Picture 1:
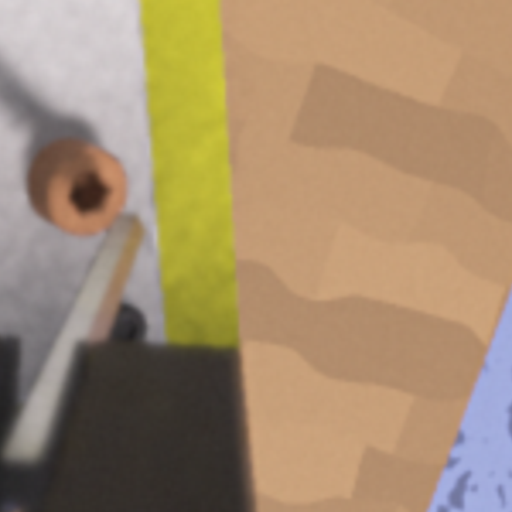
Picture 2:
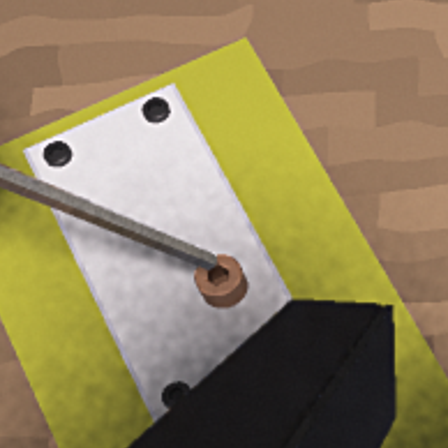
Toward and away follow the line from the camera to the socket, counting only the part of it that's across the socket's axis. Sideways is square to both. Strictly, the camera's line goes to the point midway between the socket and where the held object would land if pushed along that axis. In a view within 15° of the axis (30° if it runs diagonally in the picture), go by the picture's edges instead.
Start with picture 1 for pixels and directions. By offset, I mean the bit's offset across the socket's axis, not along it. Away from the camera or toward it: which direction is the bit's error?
Away from the camera.
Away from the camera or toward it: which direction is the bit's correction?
Toward the camera.
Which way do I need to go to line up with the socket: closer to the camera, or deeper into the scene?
Closer to the camera.
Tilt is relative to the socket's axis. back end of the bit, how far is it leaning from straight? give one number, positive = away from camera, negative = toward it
-31°
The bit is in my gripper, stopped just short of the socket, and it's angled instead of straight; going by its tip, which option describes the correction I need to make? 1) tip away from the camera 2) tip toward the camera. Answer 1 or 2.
2
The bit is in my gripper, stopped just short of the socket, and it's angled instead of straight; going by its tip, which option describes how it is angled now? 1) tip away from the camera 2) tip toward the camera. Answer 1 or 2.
1
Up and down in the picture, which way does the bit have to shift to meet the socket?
Up
